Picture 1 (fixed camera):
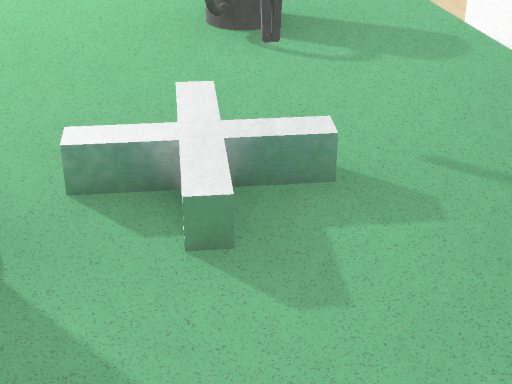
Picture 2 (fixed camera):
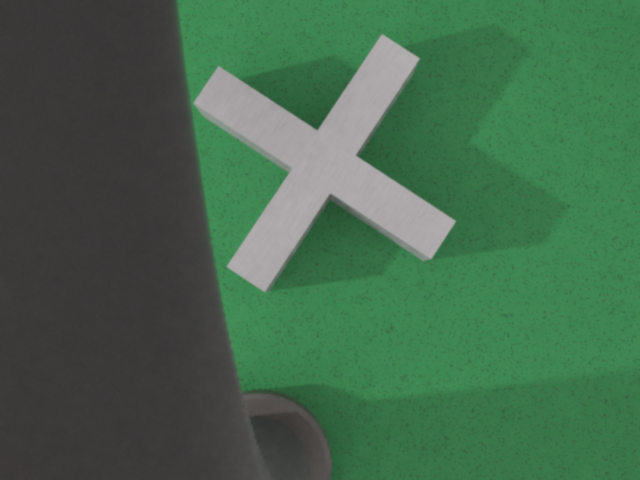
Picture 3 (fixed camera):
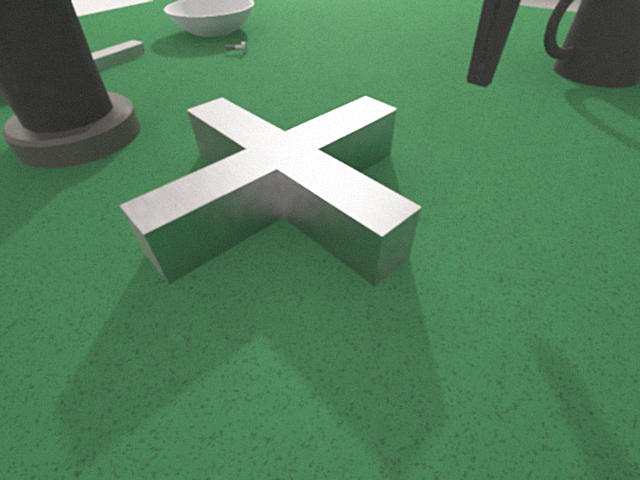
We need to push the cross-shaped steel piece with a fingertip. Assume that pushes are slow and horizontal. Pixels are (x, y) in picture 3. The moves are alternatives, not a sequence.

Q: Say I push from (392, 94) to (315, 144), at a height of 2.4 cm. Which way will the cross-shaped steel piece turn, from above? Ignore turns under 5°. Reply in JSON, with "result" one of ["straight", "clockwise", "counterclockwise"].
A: {"result": "straight"}

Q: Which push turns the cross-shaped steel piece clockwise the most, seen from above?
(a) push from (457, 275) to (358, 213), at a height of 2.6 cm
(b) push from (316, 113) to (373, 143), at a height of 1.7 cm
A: (b)

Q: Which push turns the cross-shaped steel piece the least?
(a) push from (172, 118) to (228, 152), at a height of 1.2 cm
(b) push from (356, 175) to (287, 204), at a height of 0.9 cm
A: (a)

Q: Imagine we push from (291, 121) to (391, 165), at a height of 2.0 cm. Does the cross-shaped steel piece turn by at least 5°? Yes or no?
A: Yes

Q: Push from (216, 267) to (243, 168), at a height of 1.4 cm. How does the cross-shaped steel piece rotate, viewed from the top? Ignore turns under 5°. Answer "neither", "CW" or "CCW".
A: CW

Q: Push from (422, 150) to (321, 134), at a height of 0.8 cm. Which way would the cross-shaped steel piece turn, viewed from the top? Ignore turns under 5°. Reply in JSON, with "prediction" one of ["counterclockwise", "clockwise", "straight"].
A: {"prediction": "counterclockwise"}

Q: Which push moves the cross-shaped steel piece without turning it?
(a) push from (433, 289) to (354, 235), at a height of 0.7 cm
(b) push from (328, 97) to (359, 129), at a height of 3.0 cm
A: (a)

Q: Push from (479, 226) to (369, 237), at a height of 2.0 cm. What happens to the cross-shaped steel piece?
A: It slides, and turns clockwise by about 10° (seen from above).

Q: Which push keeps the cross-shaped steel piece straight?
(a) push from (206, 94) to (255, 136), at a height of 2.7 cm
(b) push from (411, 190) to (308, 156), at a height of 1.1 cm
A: (a)
